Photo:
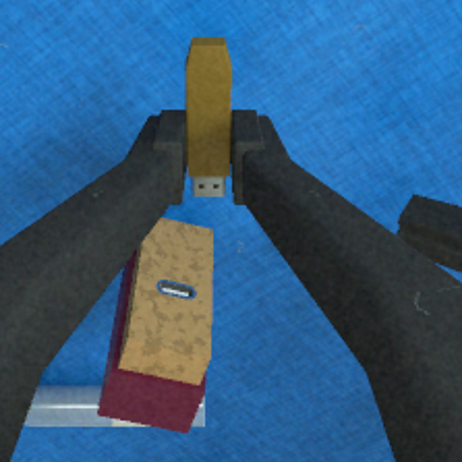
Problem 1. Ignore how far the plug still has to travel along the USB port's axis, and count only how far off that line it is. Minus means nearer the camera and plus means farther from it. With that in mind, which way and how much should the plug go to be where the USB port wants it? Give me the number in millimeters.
-5.9 mm

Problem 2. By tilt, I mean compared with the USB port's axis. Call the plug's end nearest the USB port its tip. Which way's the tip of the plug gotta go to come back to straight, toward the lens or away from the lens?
Toward

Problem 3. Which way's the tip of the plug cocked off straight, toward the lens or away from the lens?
Away

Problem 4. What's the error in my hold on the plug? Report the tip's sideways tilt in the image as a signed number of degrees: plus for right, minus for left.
16°

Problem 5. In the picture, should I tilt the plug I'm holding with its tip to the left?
Yes
